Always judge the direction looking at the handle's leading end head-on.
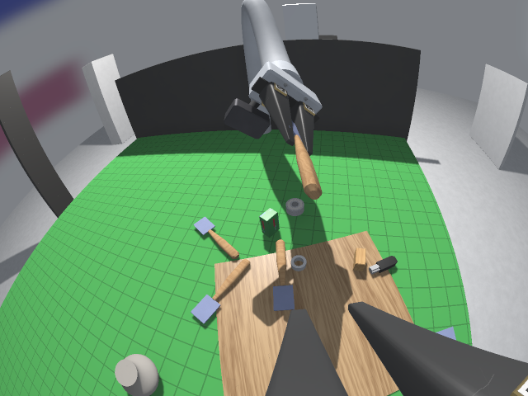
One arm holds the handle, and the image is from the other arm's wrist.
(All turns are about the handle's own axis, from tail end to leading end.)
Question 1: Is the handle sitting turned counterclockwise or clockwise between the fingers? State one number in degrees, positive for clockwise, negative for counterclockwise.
16
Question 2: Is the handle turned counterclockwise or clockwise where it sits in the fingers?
Clockwise
